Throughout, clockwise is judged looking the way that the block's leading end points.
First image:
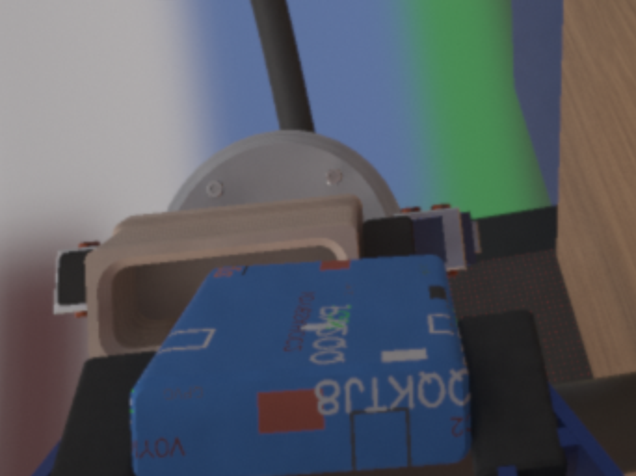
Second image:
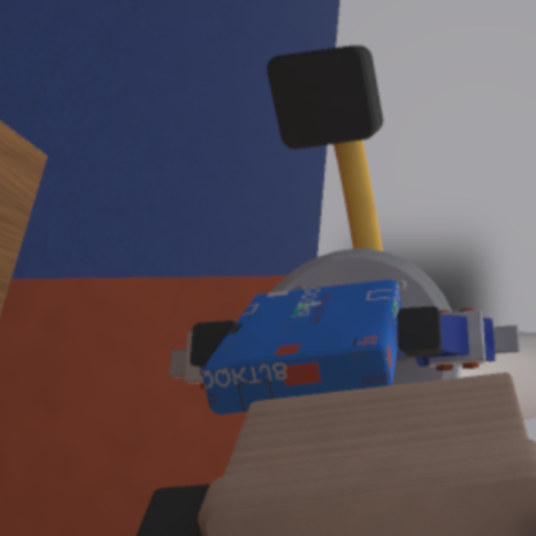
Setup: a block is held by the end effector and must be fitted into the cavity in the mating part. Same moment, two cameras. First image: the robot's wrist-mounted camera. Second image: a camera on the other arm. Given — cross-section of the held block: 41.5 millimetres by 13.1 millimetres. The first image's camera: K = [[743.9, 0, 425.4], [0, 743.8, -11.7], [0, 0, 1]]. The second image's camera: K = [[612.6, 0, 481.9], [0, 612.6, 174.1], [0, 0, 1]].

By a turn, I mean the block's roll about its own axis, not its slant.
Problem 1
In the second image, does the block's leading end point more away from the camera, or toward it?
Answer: Toward

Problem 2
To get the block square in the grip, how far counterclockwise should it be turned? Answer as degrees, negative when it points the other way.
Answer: 2.7
